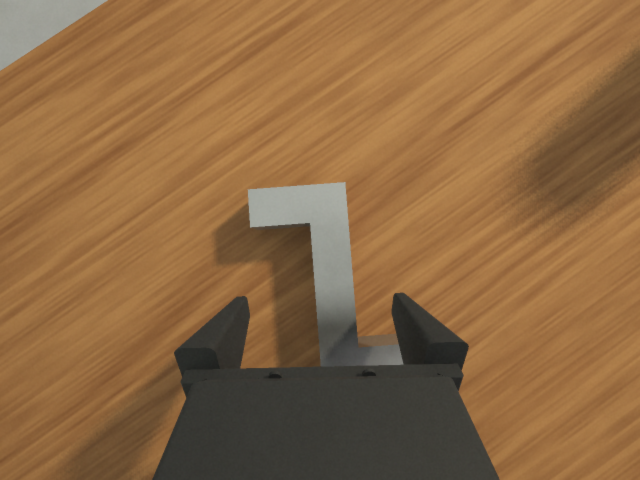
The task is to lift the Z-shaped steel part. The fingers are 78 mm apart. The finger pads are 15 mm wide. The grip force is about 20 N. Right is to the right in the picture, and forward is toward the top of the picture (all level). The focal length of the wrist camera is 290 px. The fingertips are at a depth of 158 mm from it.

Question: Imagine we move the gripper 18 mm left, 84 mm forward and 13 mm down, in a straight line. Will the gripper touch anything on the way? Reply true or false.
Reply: false

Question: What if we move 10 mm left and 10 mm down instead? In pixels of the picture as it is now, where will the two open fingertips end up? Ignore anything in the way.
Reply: (235, 303) and (370, 300)

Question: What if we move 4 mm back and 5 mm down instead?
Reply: (250, 312) and (390, 309)

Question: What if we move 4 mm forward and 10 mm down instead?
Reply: (252, 296) and (388, 293)

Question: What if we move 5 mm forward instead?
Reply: (248, 298) and (392, 294)
